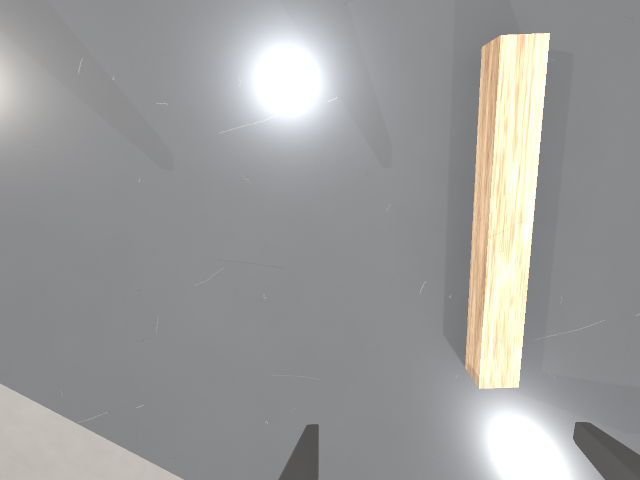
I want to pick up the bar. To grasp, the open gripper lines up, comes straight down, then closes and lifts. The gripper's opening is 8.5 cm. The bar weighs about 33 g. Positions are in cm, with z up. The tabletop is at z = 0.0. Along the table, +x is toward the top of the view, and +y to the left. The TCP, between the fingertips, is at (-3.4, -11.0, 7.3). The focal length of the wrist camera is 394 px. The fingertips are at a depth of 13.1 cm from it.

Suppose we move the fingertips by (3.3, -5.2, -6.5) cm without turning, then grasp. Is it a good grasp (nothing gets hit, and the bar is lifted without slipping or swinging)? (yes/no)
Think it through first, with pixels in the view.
Open fingertips: (429, 276) and (609, 274)
Their height above the table: 0.8 cm
Way in: clear.
The fingers overlap it by 1.1 cm from their tips.
Width at the pads: 1.9 cm
Once gripped, the pads press on it about 5° from head-on.
Weight: about 33 g
Center of mass: (501, 225), 2.5 cm horizontally from the middle of where it's gripped
The pads can hold that.
Answer: yes

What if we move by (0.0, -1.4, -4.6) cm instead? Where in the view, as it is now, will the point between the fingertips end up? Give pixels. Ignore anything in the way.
(446, 359)

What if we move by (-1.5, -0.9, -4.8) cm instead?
(432, 386)

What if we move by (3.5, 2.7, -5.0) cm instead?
(354, 282)
